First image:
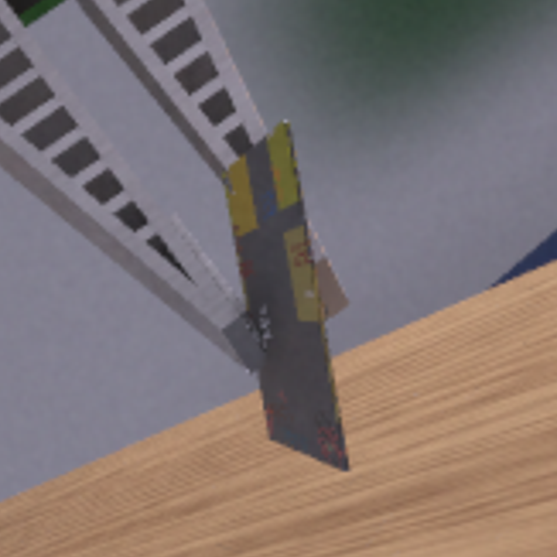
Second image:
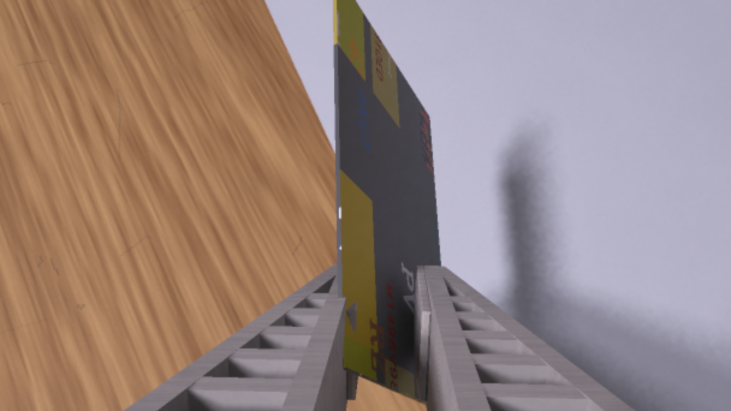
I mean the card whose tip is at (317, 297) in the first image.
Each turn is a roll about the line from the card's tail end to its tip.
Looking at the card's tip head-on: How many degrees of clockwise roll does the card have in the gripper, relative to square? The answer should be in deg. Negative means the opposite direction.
25.3
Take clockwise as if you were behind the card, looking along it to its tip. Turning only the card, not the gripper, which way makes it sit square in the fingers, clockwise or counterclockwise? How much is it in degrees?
25.3° clockwise
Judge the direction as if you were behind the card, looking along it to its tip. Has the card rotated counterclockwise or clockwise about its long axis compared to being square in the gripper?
counterclockwise
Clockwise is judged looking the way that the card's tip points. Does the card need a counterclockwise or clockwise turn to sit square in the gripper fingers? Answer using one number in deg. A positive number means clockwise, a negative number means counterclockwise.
25.3
